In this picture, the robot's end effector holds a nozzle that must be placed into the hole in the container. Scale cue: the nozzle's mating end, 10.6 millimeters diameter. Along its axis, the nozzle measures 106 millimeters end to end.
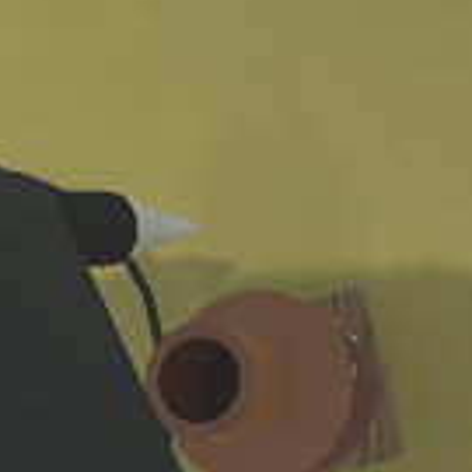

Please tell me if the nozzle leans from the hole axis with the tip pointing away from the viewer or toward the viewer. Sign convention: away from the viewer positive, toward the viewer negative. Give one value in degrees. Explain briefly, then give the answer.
If it were straight, the nozzle would be seen about 22° from end-on
It's seen about 30° from end-on
Its tail end leans 30 - 22 = 8° away from the viewer, so its tip points toward the viewer
Final answer: -8
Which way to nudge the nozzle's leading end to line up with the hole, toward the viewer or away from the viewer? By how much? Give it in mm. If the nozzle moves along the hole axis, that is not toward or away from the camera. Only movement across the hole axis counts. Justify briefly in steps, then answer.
Tip at (192, 227), hole at (198, 380)
Gap along the axis ≈ 2.9 mm
Pushed straight in, it lands at (197, 230)
Its miss has a component of 53.6 px away from the viewer
Scale that way ≈ 5.1 px/mm
Offset = 53.6 / 5.1 = 10.5 mm
Final answer: 10.5 mm toward
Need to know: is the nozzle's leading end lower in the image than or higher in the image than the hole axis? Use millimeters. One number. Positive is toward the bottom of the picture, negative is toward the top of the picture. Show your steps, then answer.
Tip at (192, 227), hole at (198, 380)
Gap along the axis ≈ 2.9 mm
Pushed straight in, it lands at (197, 230)
Its miss has a component of 139.7 px toward the top of the picture
Scale that way ≈ 5.48 px/mm
Offset = 139.7 / 5.48 = 25.5 mm
Final answer: -25.5
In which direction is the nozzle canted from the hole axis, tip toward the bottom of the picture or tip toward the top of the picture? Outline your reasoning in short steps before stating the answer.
Tip at (192, 227)
30 mm back along its center line: (98, 229)
If it were straight, that would be at (131, 191)
The difference has a component of 45.4 px toward the bottom of the picture
At about 6.38 px/mm, that's 45.4 / 6.38 = 7.1 mm
Its tail end leans asin(7.1 / 30) = 14° that way, so its tip points toward the top of the picture
Final answer: Up
